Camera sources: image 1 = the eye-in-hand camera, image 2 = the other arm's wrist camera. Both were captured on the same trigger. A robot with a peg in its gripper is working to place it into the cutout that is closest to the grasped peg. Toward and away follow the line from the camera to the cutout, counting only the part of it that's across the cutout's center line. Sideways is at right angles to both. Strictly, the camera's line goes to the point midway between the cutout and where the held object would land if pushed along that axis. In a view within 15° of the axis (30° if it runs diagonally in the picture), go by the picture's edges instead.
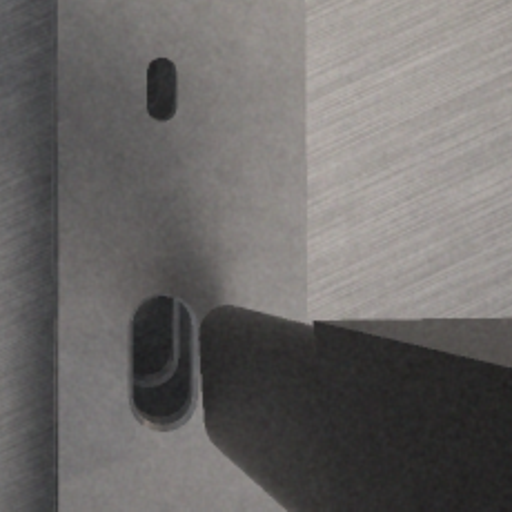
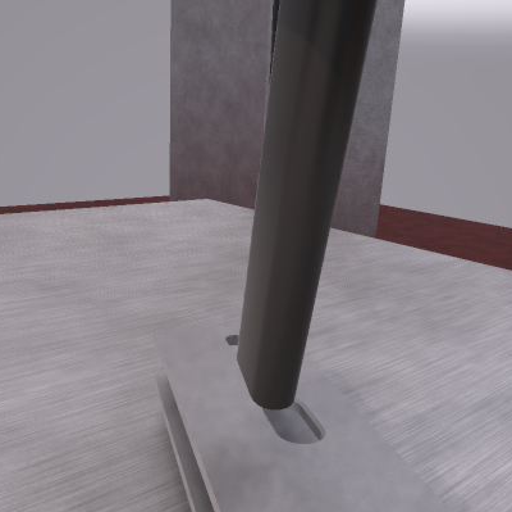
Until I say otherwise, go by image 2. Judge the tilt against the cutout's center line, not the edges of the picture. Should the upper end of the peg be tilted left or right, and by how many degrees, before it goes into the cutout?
Left, 5 degrees

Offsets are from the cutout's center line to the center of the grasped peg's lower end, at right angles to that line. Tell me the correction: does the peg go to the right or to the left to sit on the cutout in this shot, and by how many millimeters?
To the right, 6.6 millimeters

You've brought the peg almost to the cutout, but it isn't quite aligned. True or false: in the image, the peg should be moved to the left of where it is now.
False

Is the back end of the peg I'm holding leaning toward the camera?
Yes.

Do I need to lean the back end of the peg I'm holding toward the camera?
No.

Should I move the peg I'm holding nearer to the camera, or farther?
I should move it farther.

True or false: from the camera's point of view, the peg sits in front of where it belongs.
True
